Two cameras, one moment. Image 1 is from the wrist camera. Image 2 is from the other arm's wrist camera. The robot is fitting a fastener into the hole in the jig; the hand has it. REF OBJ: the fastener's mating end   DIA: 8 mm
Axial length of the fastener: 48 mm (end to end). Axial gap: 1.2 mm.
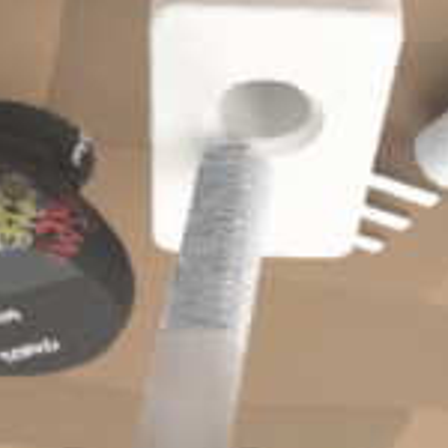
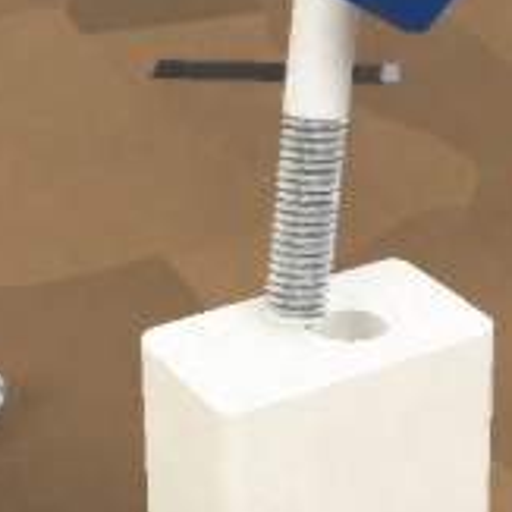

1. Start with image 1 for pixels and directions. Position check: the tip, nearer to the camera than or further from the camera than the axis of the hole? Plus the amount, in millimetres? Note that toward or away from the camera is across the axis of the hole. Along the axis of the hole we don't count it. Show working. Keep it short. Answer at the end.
Image 1: tip at [236, 169], hole at [263, 120]
Image 2: tip at [295, 314], hole at [349, 317]
Let g be the gap along the axis, d the offset away from image 1's camera, and s the offset to the right in image 1
s ≈ -2.6 mm
In image 1 it looks 4.9 mm out along the axis: 0.77 g + 0.64 d + 0.01 s = 4.9
In image 2 it looks 0.3 mm out along the axis: 0.88 g - 0.27 d - 0.39 s = 0.3
Solving: g = 1.1 mm, d = 6.3 mm
Answer: 6.3 mm further
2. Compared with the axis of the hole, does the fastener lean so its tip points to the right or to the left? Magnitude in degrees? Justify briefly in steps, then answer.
Tip at [236, 169]
30 mm back along its center line: [190, 399]
If it were straight, that would be at [227, 437]
The difference has a component of 36.7 px to the left
At about 11.42 px/mm, that's 36.7 / 11.42 = 3.2 mm
Its tail end leans asin(3.2 / 30) = 6° that way, so its tip points to the right
Answer: 6° right
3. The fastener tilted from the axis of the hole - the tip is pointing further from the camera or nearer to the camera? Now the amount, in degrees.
11° further
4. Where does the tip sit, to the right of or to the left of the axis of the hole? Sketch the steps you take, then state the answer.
Tip at [236, 169], hole at [263, 120]
Gap along the axis ≈ 1.2 mm
Pushed straight in, it lands at [236, 159]
Its miss has a component of 25.8 px to the left
Scale that way ≈ 10.05 px/mm
Offset = 25.8 / 10.05 = 2.6 mm
Answer: left
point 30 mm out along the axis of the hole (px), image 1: [258, 395]
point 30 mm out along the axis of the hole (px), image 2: [350, 89]
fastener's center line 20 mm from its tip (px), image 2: [311, 154]
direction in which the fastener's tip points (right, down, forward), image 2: [-0.10, 0.99, 0.14]
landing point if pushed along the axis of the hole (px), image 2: [295, 323]
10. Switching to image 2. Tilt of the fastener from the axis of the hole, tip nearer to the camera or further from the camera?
nearer
